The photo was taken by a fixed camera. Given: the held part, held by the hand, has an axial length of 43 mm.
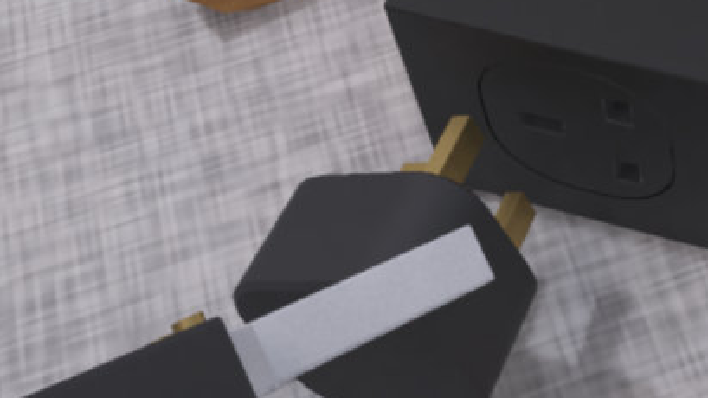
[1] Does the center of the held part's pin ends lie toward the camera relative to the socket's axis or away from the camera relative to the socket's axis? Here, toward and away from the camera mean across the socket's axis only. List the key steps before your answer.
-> Tip at (456, 165), socket at (577, 132)
Gap along the axis ≈ 13.4 mm
Pushed straight in, it lands at (483, 110)
Its miss has a component of 17.4 px away from the camera
Scale that way ≈ 2.4 px/mm
Offset = 17.4 / 2.4 = 7.2 mm
Answer: Away
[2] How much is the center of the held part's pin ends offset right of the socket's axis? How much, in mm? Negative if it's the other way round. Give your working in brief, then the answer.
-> Tip at (456, 165), socket at (577, 132)
Gap along the axis ≈ 13.4 mm
Pushed straight in, it lands at (483, 110)
Its miss has a component of 94.6 px left
Scale that way ≈ 5.06 px/mm
Offset = 94.6 / 5.06 = 18.7 mm
Answer: -18.7
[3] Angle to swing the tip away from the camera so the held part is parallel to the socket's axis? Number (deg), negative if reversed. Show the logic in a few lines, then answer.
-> Tip at (456, 165)
30 mm back along its center line: (390, 292)
If it were straight, that would be at (391, 301)
The difference has a component of 7.0 px toward the camera
At about 1.97 px/mm, that's 7.0 / 1.97 = 3.6 mm
Its back end leans asin(3.6 / 30) = 7° that way, so its tip points away from the camera
Answer: -7
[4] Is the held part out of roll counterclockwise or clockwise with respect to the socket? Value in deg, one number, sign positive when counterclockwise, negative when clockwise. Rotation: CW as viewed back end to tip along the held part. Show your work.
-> Across its tip, its midline runs from (421, 116) to (489, 212)
Matched to the socket, that would run from (447, 119) to (465, 209)
So it's rolled about 22° counterclockwise
Answer: 22
